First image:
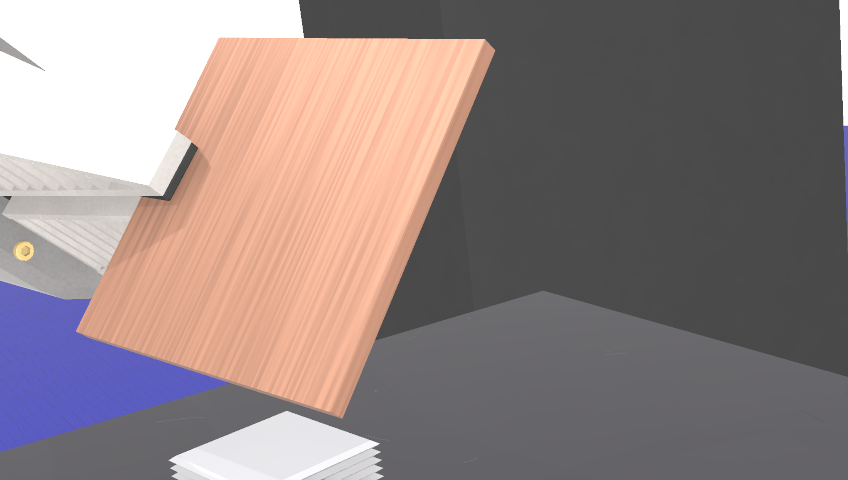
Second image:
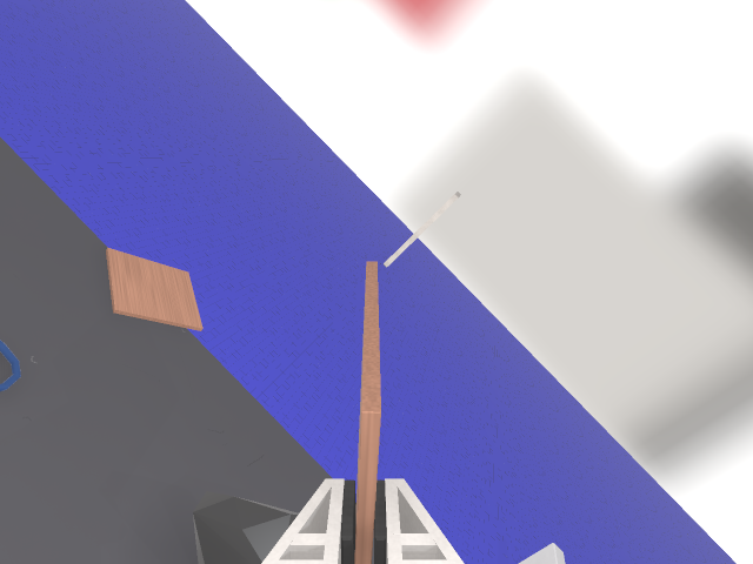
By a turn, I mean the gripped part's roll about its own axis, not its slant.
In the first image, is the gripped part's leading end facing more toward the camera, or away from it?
toward

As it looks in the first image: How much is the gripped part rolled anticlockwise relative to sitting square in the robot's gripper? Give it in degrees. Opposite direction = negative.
3

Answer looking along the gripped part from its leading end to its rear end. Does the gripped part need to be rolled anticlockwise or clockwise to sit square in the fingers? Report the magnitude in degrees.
clockwise, 3 degrees

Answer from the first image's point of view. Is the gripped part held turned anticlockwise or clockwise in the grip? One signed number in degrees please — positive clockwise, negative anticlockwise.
-3

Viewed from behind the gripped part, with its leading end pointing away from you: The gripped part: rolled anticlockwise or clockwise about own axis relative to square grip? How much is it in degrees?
clockwise, 3 degrees
